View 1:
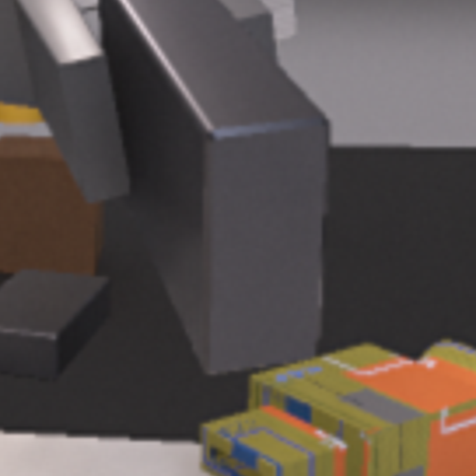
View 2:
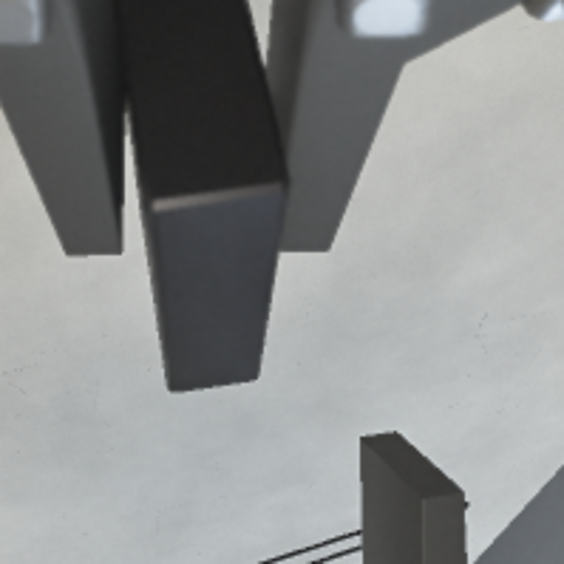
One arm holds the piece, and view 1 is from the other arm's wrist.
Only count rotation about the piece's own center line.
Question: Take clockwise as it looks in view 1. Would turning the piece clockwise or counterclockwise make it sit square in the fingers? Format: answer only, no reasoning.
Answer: counterclockwise
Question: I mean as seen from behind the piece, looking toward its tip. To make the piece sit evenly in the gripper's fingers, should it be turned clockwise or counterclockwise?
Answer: clockwise
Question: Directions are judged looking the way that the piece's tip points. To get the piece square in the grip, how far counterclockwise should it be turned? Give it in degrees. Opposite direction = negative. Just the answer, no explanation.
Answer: -8
